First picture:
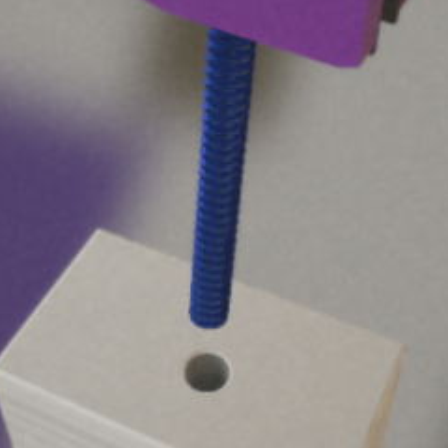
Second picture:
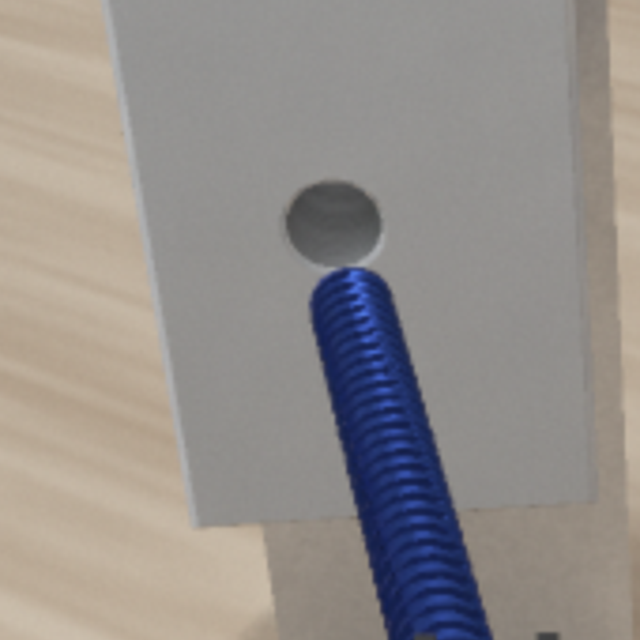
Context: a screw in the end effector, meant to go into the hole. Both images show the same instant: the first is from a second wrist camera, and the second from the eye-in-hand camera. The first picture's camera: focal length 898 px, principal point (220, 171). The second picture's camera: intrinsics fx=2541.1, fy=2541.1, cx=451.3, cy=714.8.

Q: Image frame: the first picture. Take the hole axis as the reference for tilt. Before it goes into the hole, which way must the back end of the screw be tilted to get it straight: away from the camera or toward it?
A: The back end must be tilted 8° toward the camera.
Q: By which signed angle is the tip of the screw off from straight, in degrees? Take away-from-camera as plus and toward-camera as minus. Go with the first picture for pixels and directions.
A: -8°
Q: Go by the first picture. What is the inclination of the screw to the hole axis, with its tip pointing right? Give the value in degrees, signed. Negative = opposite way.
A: -4
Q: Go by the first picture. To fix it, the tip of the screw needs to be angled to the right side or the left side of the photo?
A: It needs to be angled to the right side.
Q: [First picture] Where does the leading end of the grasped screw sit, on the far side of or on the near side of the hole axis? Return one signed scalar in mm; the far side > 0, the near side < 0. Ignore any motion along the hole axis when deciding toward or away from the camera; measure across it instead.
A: 1
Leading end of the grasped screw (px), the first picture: (208, 316)
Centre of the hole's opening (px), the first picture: (207, 370)
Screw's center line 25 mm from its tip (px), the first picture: (227, 96)
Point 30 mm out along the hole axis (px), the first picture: (203, 159)
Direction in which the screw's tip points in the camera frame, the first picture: [-0.07, 0.81, 0.59]
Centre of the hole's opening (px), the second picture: (333, 228)
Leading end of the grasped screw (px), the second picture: (350, 301)
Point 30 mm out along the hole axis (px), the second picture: (305, 592)
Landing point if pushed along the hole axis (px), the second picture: (355, 221)
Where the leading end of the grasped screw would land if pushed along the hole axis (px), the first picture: (209, 361)
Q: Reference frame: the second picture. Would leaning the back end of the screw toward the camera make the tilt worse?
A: Yes
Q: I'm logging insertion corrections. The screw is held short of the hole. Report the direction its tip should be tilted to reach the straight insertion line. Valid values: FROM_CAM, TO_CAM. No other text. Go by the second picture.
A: TO_CAM
